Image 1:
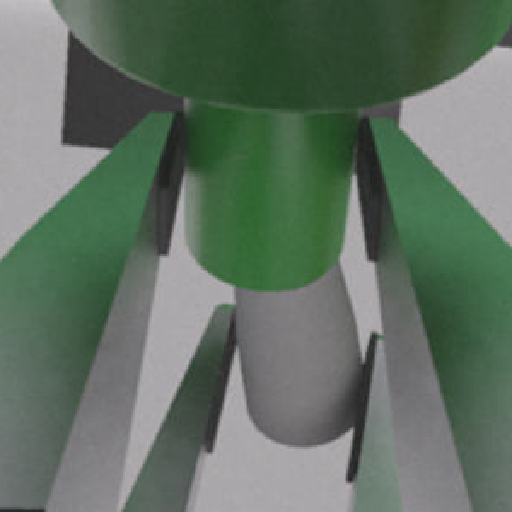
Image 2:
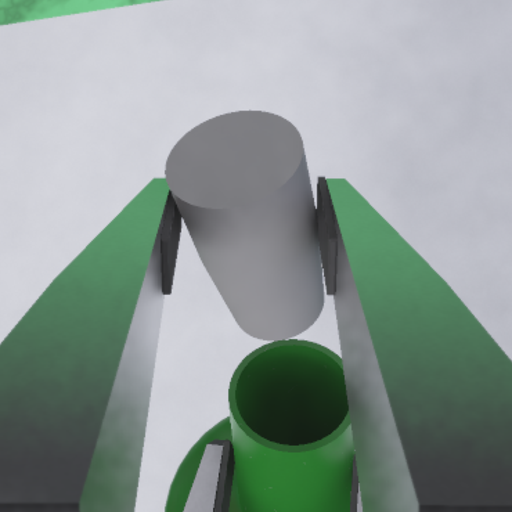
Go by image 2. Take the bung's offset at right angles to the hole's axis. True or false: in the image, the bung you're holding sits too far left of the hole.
True

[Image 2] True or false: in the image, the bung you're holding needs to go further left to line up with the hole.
False

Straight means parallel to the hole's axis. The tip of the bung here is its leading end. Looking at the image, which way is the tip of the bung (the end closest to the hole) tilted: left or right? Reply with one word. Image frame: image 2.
right

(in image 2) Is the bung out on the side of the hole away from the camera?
Yes

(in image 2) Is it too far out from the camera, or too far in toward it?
Too far out from the camera, 11.0 mm.
